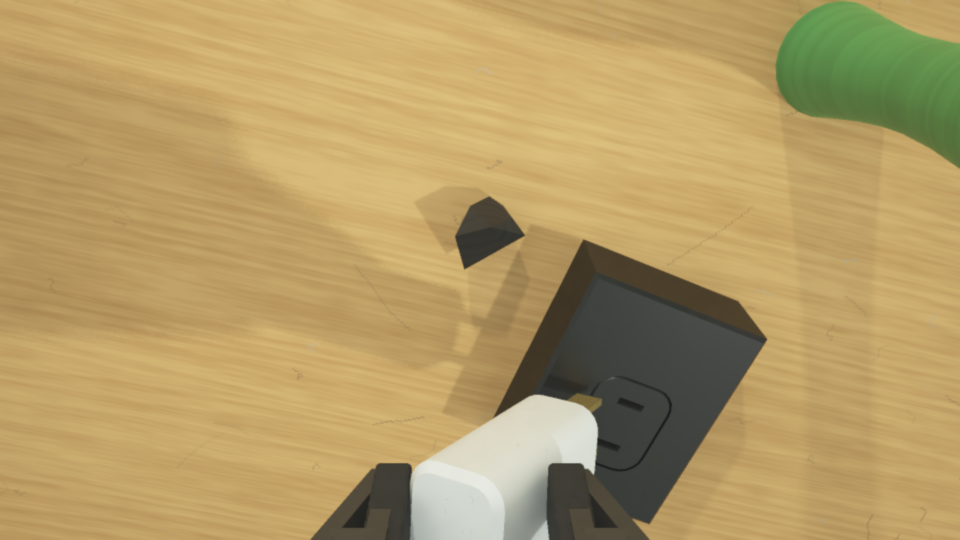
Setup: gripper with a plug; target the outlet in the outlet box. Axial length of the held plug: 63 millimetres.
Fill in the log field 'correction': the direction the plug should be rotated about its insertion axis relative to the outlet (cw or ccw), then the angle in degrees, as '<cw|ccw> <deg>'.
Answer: cw 23
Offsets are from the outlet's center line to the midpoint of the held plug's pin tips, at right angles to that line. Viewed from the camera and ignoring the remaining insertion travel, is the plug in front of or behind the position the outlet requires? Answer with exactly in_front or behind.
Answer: in_front
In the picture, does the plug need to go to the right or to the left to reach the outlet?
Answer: It needs to go to the right.
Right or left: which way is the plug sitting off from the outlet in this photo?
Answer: left
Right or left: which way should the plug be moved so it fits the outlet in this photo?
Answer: right
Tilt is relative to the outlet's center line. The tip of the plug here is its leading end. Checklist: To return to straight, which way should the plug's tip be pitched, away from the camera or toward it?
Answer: The tip should be pitched 23° toward the camera.
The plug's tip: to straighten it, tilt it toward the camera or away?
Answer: Toward, by 23°.
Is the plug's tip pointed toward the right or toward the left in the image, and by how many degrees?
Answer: Toward the right, 25°
